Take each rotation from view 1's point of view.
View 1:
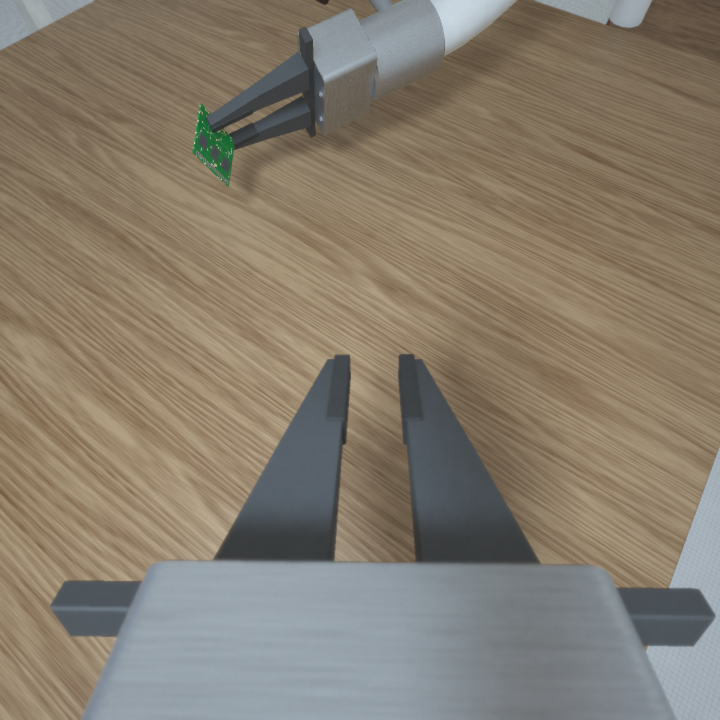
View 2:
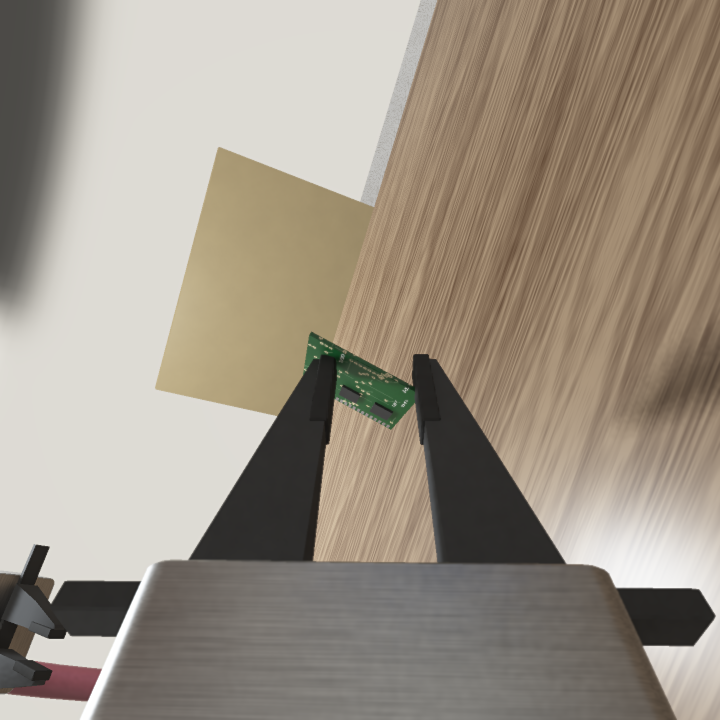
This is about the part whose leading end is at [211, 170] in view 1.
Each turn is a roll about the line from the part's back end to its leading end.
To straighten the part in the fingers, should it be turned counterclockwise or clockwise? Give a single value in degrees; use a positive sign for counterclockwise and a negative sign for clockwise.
-26
